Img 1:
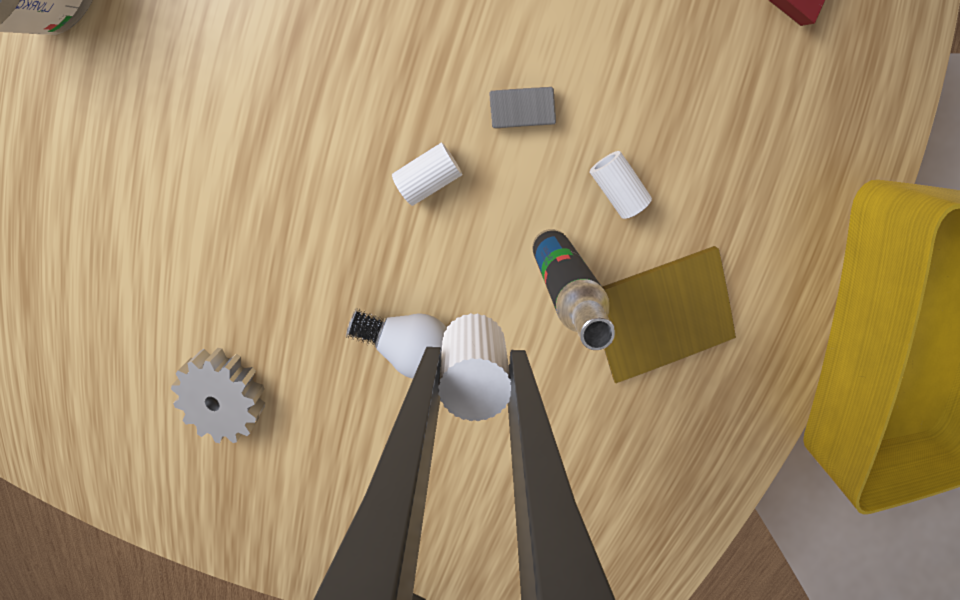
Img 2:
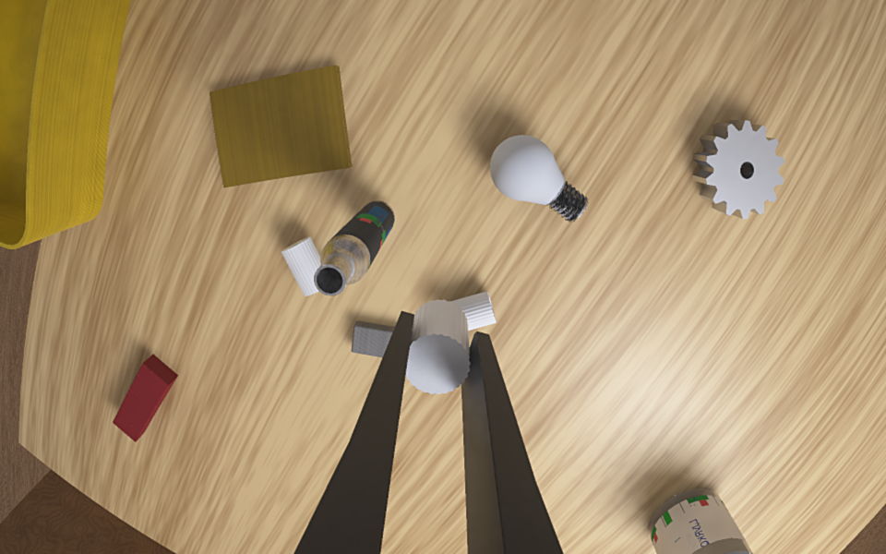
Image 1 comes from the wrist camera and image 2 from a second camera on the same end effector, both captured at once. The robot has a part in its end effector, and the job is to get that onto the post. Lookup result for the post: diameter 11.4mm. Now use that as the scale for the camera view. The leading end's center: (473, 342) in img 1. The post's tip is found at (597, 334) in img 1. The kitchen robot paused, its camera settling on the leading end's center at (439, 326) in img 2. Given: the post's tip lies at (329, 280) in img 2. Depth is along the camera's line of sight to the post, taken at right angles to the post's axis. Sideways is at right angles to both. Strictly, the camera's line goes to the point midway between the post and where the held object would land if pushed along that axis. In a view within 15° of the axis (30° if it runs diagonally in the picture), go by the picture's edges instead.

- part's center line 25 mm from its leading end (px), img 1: (475, 384)
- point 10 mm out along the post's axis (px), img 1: (604, 347)
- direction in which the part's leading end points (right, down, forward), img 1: [-0.02, -0.36, 0.93]
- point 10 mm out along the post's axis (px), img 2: (322, 290)
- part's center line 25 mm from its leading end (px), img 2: (436, 360)
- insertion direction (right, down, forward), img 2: [0.02, -0.30, 0.95]
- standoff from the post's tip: 10.0 mm
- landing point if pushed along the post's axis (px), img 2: (440, 314)
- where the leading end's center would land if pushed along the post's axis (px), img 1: (473, 329)
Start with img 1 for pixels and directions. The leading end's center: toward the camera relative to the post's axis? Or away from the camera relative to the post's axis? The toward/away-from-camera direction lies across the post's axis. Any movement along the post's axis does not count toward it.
toward
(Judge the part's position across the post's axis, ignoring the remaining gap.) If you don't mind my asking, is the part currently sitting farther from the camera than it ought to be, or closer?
closer
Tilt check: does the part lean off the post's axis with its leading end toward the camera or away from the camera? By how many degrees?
toward, 1 deg
